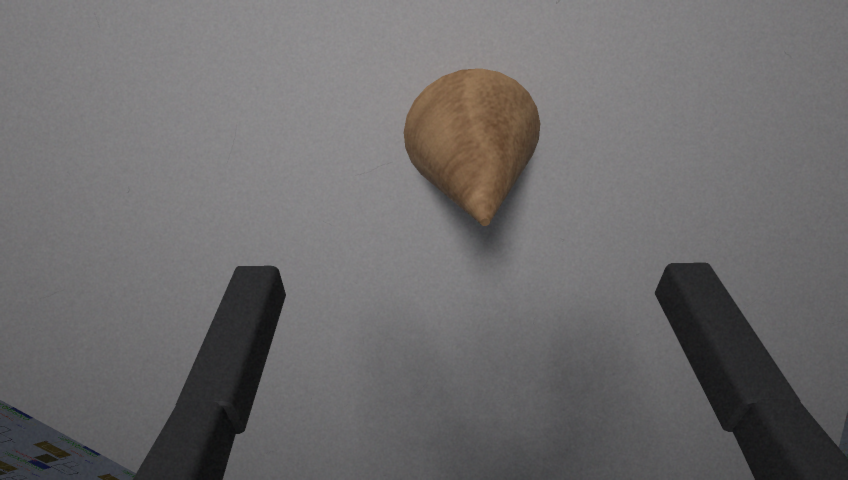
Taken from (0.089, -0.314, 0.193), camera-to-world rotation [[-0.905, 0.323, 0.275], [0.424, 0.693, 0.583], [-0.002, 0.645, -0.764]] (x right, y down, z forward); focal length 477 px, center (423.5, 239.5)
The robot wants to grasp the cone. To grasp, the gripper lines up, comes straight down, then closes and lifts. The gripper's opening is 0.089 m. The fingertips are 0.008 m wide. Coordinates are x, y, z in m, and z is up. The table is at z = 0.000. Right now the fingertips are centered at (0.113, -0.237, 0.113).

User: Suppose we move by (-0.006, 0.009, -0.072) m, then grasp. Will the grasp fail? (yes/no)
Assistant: yes

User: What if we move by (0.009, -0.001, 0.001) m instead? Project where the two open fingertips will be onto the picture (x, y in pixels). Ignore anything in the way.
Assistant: (249, 294) and (622, 291)

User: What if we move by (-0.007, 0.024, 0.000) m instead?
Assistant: (359, 332) and (699, 330)

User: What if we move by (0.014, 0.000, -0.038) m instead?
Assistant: (274, 206) and (565, 204)

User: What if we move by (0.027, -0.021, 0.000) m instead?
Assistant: (127, 256) and (520, 253)

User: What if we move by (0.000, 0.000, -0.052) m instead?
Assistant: (320, 166) and (598, 163)

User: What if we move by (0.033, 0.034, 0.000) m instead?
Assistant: (260, 386) and (560, 385)

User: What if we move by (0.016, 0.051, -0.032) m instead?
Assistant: (350, 323) and (598, 321)
